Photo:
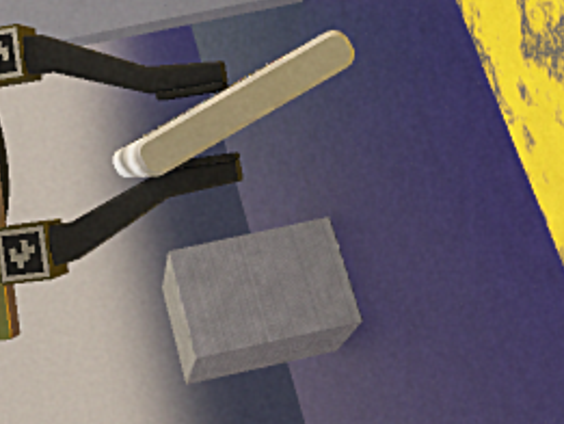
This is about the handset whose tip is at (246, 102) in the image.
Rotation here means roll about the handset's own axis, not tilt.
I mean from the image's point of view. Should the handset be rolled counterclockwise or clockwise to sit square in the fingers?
clockwise

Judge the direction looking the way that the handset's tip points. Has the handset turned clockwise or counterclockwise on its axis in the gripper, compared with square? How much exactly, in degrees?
clockwise, 22°
